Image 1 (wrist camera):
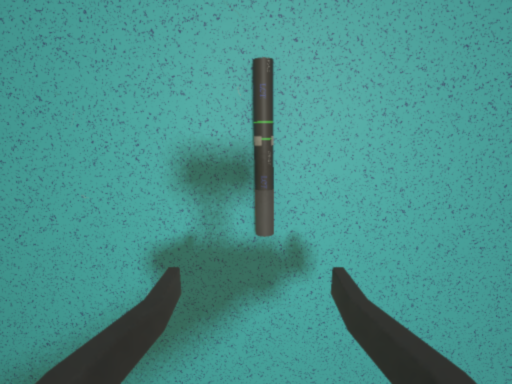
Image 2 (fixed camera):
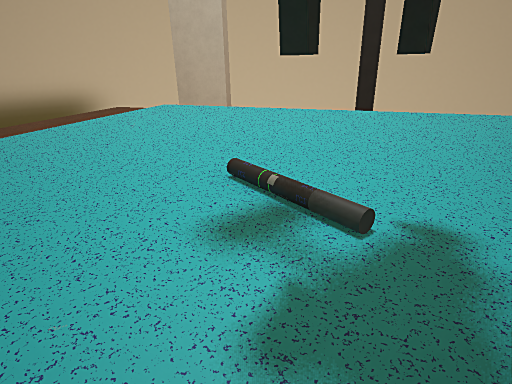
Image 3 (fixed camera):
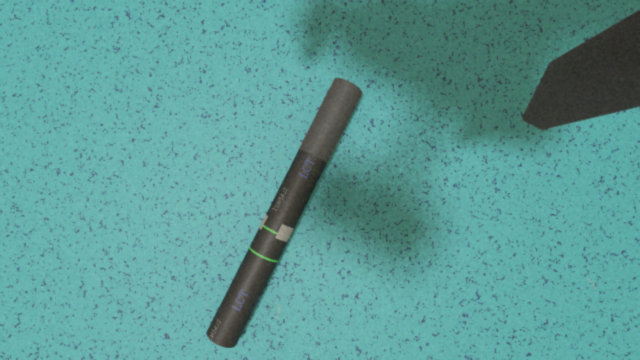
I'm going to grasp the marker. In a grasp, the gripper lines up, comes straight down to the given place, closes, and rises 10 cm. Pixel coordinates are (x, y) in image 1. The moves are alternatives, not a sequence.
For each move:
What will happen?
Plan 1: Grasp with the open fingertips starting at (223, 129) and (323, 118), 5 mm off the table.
It's held firmly, and lifts cleanly.
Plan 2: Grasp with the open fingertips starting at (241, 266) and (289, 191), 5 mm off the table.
A finger catches its edge, and pushes it aside.
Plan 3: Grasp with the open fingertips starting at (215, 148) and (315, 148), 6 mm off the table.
It's held firmly, and lifts cleanly.
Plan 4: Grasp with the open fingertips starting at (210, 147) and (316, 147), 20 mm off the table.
The fingers miss it, and close on air.
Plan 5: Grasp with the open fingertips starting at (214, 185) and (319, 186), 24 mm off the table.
The fingers miss it, and close on air.
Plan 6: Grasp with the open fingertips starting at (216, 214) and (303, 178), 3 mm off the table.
It's held firmly, and lifts cleanly.
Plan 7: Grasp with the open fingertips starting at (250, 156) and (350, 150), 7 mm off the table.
It's held firmly, and lifts cleanly.
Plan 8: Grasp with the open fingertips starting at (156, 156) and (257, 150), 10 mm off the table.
A finger hits the marker on the way in.
